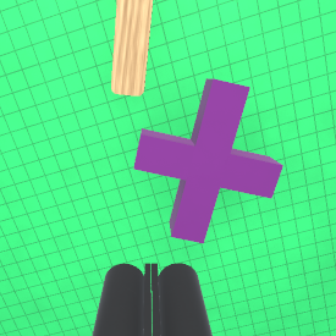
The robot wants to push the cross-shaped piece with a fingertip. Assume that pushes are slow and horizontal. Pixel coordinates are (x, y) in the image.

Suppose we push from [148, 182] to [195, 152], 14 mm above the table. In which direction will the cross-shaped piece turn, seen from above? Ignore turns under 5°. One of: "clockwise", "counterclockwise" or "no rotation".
clockwise
